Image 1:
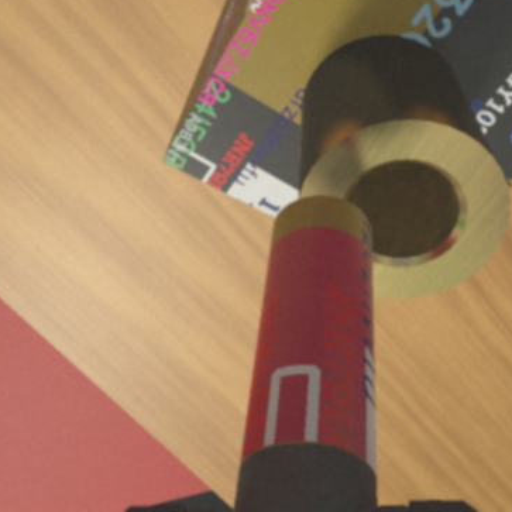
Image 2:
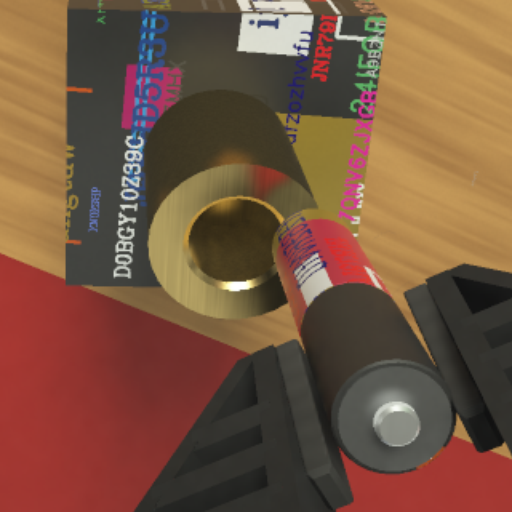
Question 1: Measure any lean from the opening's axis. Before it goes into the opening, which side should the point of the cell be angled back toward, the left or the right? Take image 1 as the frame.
It should be angled back toward the left.

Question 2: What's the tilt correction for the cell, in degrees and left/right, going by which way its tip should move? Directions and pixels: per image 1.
4° left

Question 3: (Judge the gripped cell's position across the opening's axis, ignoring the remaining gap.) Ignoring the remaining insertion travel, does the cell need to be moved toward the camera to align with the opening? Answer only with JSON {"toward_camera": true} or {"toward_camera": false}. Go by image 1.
{"toward_camera": false}

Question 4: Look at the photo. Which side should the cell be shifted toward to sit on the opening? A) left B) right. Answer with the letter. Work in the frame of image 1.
B

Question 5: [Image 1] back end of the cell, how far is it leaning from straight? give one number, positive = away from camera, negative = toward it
+10°

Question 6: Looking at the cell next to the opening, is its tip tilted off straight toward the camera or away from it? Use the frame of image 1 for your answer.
Its tip is tilted off toward the camera.

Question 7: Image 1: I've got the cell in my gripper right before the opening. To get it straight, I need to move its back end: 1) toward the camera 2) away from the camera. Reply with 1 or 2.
1
